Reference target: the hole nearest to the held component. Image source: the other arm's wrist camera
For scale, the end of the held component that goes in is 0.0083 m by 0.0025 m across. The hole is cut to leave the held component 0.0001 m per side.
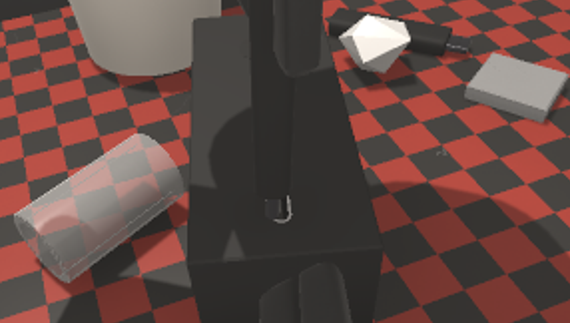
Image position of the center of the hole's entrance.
(280, 203)
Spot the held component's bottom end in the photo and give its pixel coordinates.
(272, 203)
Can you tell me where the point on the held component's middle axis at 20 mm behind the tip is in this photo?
(272, 118)
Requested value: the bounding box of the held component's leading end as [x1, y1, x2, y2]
[265, 187, 279, 220]
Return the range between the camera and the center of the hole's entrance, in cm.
11.2 cm
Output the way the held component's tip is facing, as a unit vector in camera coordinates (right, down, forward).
[0.01, 0.65, 0.76]
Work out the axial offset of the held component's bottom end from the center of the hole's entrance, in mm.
2.6
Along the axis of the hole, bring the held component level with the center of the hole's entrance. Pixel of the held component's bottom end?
(273, 212)
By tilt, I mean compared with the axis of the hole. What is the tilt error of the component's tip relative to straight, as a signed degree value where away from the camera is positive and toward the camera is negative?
+1.7°
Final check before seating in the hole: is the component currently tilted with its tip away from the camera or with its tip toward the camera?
It is tilted with its tip 1.7° away from the camera.
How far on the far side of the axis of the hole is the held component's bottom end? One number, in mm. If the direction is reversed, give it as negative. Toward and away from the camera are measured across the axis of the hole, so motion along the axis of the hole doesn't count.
-2.2
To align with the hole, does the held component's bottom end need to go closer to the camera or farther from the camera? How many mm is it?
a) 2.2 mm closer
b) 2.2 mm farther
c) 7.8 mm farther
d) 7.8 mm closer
b
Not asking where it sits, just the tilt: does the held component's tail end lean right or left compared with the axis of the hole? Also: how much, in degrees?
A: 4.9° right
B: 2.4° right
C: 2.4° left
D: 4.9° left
B
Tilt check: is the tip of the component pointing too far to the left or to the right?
left
